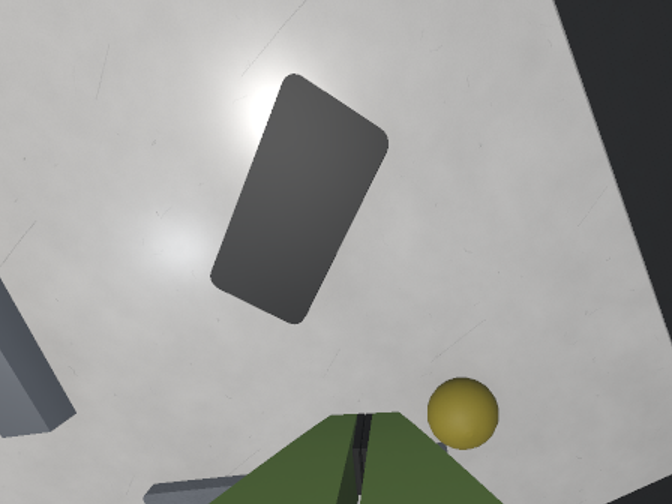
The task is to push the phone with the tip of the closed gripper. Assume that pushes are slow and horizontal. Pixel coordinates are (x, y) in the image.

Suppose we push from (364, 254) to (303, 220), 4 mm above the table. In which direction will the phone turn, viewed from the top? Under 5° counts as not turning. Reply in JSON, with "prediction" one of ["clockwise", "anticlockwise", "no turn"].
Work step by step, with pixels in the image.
In the image, it goes mostly left.
The center of mass is at (295, 214).
The push's line passes through the center of mass.
Pushing left, through the center of mass, slides it with almost no turn.
Answer: {"prediction": "no turn"}
